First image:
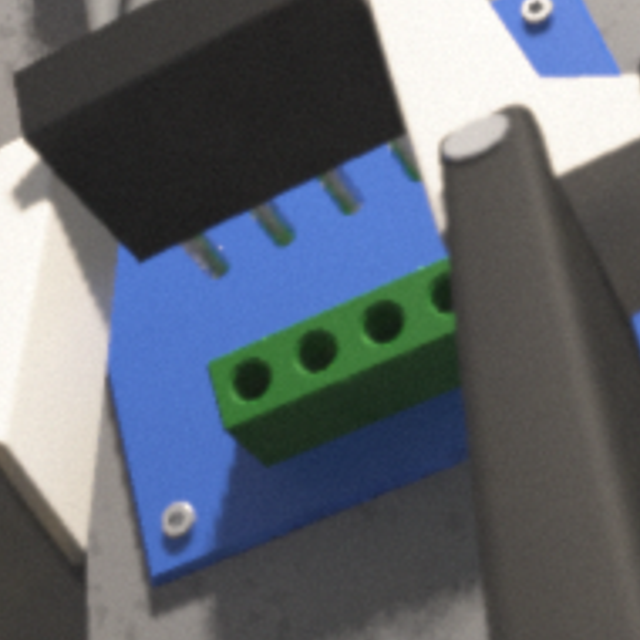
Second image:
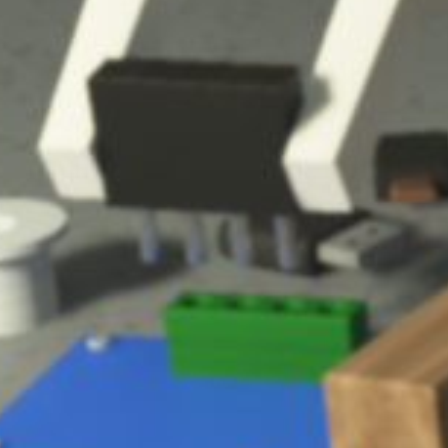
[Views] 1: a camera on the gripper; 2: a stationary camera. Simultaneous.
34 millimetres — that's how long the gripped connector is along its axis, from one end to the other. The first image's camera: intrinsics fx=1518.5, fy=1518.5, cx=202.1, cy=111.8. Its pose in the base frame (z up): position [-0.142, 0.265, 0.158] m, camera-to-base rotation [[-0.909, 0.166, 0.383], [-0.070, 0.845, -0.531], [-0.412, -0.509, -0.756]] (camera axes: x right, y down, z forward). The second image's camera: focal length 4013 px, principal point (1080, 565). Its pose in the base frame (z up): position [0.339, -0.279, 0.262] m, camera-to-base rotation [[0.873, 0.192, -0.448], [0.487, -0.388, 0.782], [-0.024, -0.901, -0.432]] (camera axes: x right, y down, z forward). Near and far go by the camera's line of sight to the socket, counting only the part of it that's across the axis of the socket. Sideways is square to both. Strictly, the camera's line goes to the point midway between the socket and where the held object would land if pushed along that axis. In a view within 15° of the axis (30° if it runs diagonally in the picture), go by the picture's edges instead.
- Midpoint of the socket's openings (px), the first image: (348, 337)
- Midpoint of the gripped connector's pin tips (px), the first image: (317, 219)
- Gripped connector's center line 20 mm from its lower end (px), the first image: (236, 111)
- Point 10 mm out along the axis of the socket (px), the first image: (316, 299)
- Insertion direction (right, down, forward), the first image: [0.41, 0.51, 0.76]
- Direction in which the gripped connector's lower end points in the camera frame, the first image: [0.44, 0.57, 0.69]
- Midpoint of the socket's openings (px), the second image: (264, 304)
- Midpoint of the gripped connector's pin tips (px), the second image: (221, 261)
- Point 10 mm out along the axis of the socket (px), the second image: (257, 248)
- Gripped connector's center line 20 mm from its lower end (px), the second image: (204, 150)
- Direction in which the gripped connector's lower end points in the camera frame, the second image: [0.03, 0.86, 0.51]
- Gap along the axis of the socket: 11 mm
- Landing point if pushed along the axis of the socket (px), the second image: (228, 322)
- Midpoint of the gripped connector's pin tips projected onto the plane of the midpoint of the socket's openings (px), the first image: (351, 263)
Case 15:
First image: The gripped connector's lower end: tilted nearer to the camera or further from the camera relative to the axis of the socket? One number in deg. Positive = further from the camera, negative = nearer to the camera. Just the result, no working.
-5
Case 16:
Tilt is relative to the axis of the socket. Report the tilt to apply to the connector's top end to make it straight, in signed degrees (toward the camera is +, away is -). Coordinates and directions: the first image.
+5°
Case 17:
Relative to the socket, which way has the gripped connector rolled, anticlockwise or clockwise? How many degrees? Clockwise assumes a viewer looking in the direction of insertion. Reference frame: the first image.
1° anticlockwise
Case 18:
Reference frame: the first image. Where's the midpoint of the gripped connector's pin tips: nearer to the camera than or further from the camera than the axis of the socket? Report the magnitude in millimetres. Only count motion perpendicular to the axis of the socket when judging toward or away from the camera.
7 mm further
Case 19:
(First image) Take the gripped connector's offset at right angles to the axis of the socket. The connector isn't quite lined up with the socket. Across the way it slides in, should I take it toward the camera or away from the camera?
toward
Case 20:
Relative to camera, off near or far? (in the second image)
Near
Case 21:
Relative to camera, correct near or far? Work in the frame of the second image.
Far
